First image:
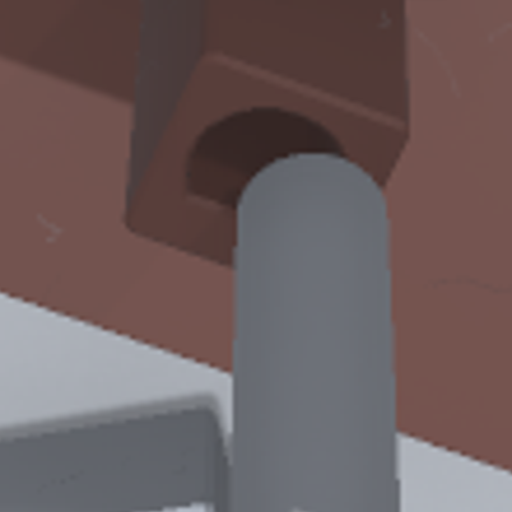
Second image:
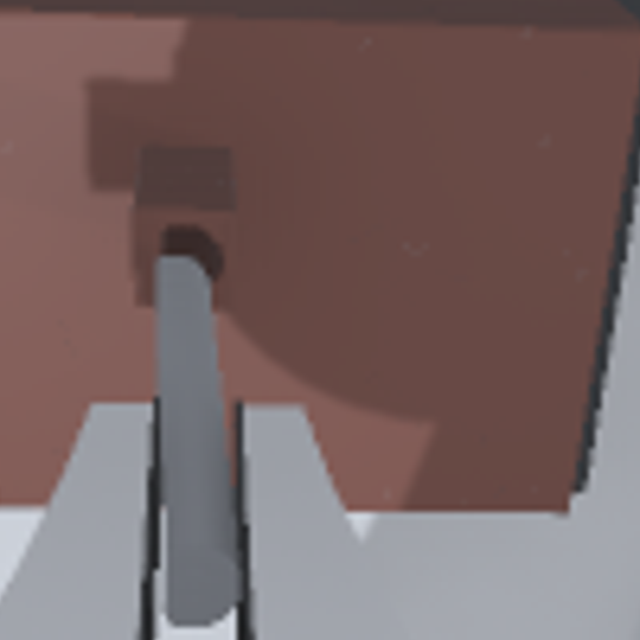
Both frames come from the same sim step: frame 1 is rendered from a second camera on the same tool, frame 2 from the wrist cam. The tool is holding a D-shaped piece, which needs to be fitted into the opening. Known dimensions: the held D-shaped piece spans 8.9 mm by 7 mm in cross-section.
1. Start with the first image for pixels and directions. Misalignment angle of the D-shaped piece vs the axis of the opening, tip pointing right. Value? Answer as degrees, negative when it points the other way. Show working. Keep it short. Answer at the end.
Tip at (312, 219)
20 mm back along its center line: (314, 408)
If it were straight, that would be at (311, 419)
The difference has a component of 2.8 px right
At about 18.33 px/mm, that's 2.8 / 18.33 = 0.2 mm
Its tail end leans asin(0.2 / 20) = 1° that way, so its tip points left
Final answer: -1
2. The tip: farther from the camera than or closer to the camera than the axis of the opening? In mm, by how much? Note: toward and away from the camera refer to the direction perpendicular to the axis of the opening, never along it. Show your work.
The first image: tip at (312, 219), opening at (266, 180)
The second image: tip at (175, 287), opening at (184, 261)
Let g be the gap along the axis, d the offset away from the first image's camera, and s the offset to the right in the first image
s ≈ 2.8 mm
In the first image it looks 2.2 mm out along the axis: 0.53 g + 0.85 d - 0.01 s = 2.2
In the second image it looks -1.1 mm across the axis (right is positive): -0.92 d + 0.4 s = -1.1
Solving: g = 0.3 mm, d = 2.4 mm
Final answer: farther, 2.4 mm
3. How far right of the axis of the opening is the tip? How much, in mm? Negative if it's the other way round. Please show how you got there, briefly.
Tip at (312, 219), opening at (266, 180)
Gap along the axis ≈ 0.3 mm
Pushed straight in, it lands at (312, 216)
Its miss has a component of 46.5 px right
Scale that way ≈ 16.89 px/mm
Offset = 46.5 / 16.89 = 2.8 mm
Final answer: 2.8
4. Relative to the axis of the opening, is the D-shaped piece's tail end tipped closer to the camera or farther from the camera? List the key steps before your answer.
If it were straight, the D-shaped piece would be seen about 33° from end-on
It's seen about 31° from end-on
Its tail end leans 33 - 31 = 2° closer to the camera, so its tip points farther from the camera
Final answer: closer
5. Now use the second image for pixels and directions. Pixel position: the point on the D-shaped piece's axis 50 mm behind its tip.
(186, 469)
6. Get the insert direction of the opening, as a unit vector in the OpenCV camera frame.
[-0.05, -0.56, 0.83]
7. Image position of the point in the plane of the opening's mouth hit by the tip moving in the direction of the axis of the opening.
(175, 286)
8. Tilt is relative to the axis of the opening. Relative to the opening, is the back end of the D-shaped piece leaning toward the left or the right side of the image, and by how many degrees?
Toward the right side, 2 degrees
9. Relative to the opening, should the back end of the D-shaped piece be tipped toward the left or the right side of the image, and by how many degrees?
Toward the left side, 2 degrees
